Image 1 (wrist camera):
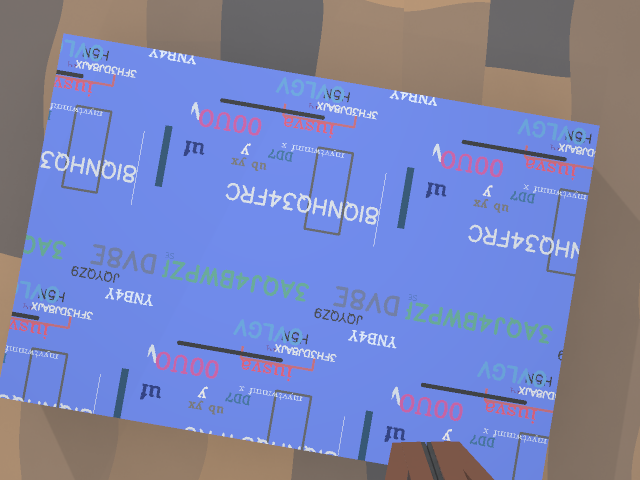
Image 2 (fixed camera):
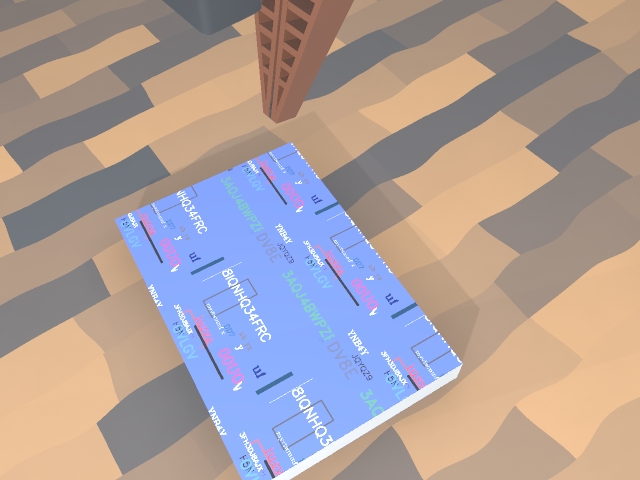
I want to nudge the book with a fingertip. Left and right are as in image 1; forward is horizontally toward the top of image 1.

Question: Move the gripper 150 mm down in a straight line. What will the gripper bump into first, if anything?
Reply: The book
